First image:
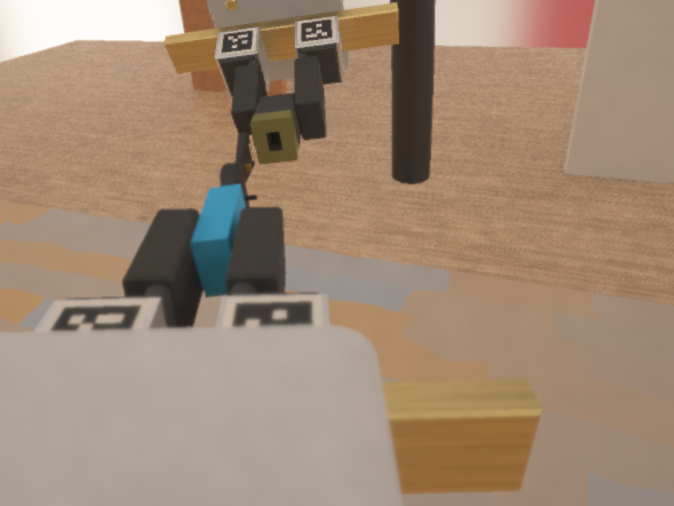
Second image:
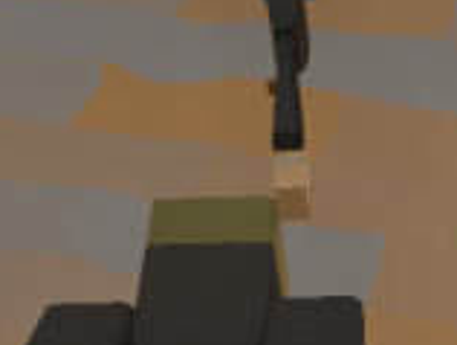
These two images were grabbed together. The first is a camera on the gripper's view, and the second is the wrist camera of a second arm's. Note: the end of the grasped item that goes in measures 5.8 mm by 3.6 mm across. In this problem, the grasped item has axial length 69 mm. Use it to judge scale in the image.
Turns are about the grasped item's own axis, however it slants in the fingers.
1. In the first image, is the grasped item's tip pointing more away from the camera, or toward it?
Away
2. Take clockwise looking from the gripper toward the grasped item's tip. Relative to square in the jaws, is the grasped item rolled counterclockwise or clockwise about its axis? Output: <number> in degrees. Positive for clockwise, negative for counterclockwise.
-7
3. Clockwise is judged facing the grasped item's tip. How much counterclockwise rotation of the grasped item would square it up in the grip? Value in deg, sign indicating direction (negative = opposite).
7
